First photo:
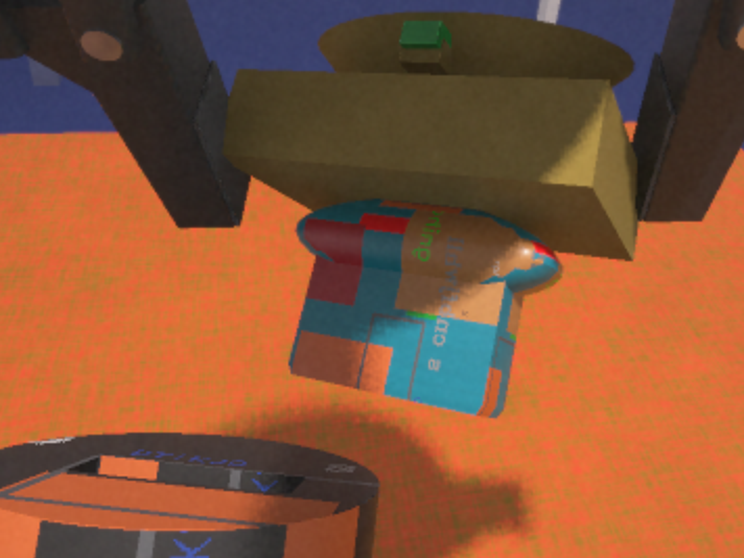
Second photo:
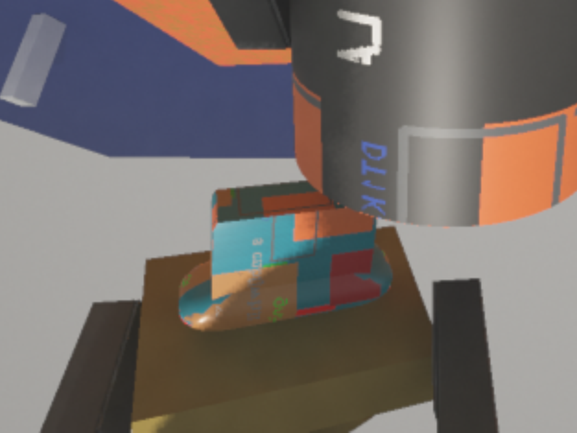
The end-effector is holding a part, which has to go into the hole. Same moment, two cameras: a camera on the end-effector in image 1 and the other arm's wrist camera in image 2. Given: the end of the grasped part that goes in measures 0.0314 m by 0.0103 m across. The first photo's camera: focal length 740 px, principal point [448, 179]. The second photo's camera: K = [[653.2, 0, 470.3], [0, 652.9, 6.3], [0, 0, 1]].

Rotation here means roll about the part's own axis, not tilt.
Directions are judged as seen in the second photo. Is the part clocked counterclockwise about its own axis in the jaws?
yes
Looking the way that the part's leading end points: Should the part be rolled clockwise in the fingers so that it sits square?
no
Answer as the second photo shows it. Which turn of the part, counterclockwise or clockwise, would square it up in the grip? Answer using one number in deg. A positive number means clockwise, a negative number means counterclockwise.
20
